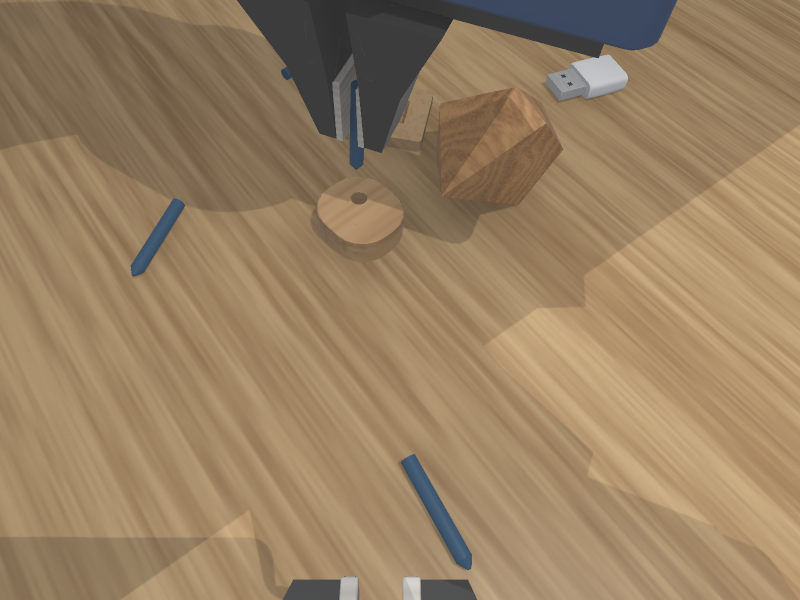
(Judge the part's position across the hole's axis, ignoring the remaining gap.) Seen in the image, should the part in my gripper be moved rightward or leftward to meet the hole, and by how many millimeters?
Rightward, 0.6 mm
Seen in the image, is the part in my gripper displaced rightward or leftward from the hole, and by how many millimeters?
Leftward, 0.6 mm
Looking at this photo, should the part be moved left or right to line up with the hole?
It should be moved right.
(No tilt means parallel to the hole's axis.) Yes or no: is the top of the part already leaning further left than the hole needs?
no
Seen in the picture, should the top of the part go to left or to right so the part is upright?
left
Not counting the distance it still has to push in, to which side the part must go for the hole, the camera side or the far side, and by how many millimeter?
To the camera side, 1.2 mm.
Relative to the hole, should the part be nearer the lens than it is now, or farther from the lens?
Nearer
